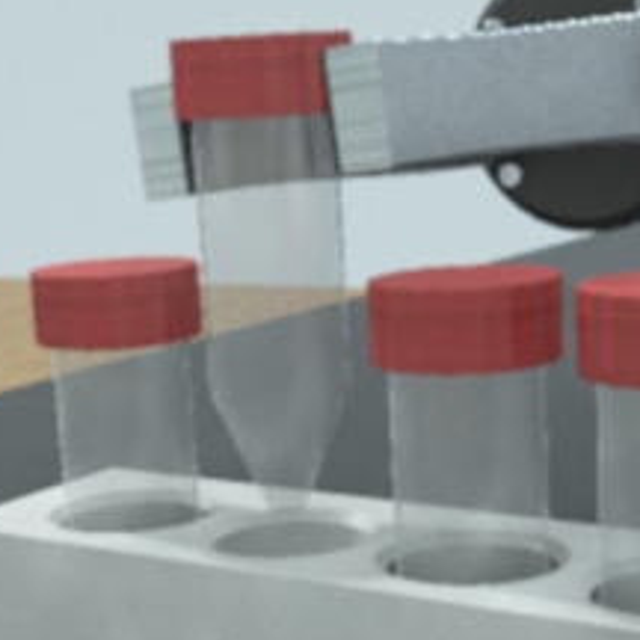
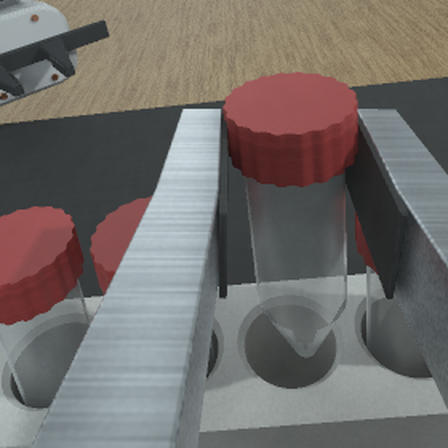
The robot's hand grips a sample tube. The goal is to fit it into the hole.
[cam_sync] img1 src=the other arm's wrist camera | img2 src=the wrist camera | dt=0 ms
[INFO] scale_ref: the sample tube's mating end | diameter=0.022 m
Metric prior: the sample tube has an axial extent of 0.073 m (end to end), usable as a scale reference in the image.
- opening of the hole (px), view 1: (291,531)
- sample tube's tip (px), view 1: (287,509)
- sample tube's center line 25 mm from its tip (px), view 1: (278,354)
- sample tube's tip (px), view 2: (305,347)
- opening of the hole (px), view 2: (289,338)
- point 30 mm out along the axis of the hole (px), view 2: (282,254)
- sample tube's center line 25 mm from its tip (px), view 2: (300,276)
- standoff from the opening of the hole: 0.002 m
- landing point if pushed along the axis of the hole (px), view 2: (306,352)
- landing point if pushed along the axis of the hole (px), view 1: (287,521)

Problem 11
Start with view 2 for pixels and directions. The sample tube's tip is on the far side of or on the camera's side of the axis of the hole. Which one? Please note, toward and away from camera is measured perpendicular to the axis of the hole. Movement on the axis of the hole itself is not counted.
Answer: camera's side

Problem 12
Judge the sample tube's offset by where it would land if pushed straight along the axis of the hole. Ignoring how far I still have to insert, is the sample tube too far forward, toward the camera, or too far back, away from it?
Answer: It's too far forward.

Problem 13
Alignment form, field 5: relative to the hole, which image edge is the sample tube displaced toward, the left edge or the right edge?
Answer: Right edge

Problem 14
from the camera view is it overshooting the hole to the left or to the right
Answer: to the right

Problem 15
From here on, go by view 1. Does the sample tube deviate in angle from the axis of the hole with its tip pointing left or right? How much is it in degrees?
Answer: 0°
